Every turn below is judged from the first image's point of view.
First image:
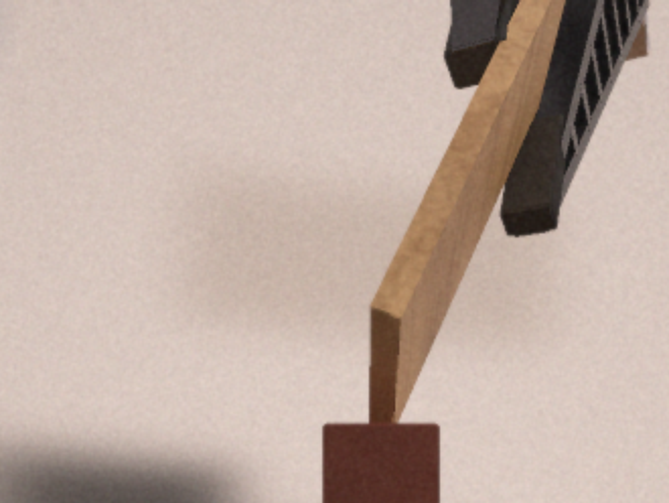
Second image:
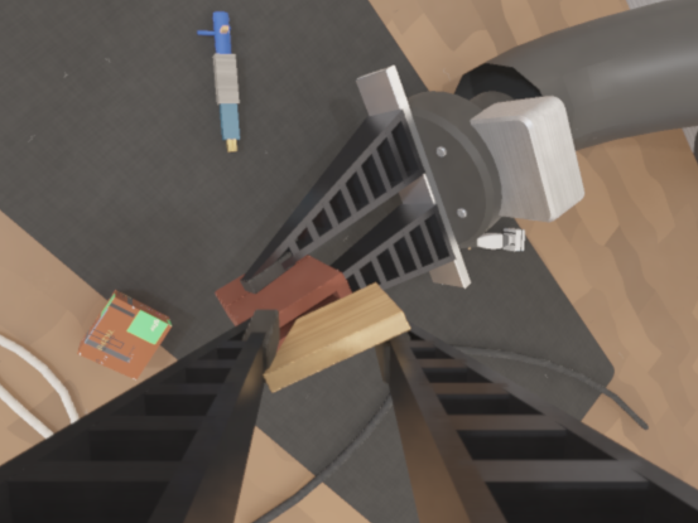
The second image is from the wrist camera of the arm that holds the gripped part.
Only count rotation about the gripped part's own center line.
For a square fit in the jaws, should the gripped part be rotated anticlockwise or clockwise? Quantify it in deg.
25 deg anticlockwise
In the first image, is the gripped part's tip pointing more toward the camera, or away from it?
Toward
